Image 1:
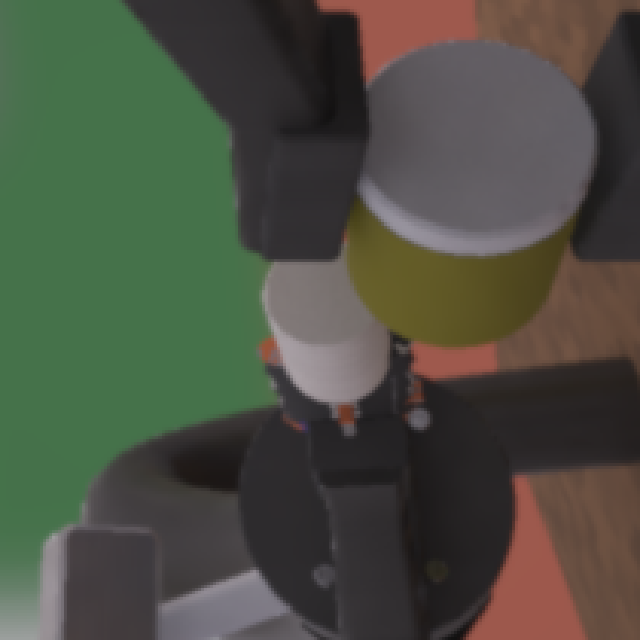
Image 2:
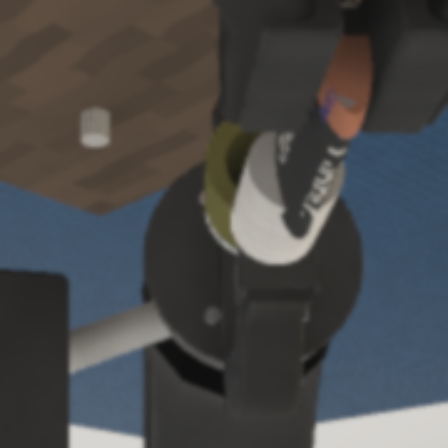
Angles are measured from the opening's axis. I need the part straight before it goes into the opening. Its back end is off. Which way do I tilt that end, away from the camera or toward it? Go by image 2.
Toward the camera.

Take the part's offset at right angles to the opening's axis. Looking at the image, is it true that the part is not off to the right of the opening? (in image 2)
No

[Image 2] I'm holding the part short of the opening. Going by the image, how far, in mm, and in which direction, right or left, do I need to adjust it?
3.0 mm, left

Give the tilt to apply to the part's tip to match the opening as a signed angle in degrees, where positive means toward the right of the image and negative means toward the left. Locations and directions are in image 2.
+4°

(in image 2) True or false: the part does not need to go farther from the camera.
False

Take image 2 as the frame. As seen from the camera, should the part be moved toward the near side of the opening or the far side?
far
